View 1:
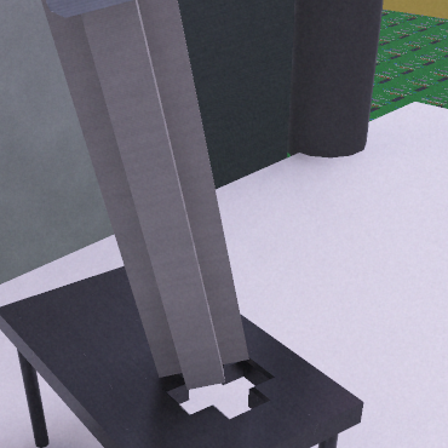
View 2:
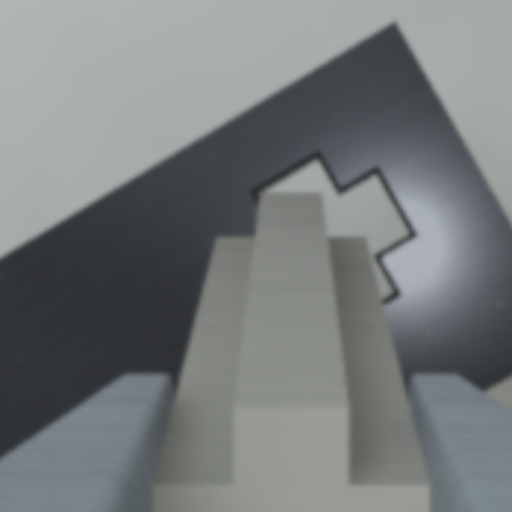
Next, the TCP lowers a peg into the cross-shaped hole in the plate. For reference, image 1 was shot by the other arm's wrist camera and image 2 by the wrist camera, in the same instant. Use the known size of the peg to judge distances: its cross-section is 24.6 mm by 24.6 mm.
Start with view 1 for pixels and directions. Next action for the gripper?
Tilt the peg's rear end 11 degrees right and 5 degrees away from the camera, pivoting on its tip. Turn it 31 degrees counterclockwise, as seen from its rear end. Shift the peg 4.4 mm right and 5.1 mm towards the camera. Then push it straight in.
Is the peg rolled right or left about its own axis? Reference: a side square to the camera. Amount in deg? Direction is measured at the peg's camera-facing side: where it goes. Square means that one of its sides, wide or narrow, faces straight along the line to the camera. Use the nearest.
Left, 5 degrees
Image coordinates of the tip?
(202, 356)
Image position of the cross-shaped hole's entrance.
(218, 382)
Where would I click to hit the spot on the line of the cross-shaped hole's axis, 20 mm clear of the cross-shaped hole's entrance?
(219, 320)
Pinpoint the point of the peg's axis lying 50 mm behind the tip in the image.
(160, 191)
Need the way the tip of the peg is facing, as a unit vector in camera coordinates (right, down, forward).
[0.22, 0.71, 0.67]
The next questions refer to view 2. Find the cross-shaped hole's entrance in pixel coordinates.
(325, 243)
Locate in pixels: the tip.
(291, 266)
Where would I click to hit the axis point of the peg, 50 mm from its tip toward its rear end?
(291, 343)
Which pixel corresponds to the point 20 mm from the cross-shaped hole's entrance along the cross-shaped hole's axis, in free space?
(319, 242)
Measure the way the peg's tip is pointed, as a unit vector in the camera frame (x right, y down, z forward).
[0.00, -0.25, 0.97]
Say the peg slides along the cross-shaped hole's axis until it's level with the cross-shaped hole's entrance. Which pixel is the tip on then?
(293, 266)
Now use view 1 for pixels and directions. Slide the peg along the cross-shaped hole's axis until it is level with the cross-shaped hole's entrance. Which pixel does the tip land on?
(202, 371)
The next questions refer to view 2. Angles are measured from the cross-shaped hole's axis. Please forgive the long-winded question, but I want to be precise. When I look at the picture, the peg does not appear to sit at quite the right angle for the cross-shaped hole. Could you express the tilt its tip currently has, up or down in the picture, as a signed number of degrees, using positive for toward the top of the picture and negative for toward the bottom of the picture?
+11°
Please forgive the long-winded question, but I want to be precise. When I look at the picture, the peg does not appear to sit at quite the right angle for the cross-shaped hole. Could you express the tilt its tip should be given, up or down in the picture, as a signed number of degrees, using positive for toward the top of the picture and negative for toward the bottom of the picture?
-11°
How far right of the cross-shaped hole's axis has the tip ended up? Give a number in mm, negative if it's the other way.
-5.5
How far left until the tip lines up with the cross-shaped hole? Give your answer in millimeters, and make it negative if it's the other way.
-5.5
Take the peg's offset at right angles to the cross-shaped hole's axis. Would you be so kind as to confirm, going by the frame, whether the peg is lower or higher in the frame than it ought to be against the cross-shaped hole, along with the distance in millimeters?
Lower, 3.9 mm
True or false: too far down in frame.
True
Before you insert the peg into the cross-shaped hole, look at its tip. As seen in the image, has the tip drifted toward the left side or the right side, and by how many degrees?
The left side, 4 degrees
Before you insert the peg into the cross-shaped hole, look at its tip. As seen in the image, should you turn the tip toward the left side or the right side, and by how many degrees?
The right side, 4 degrees
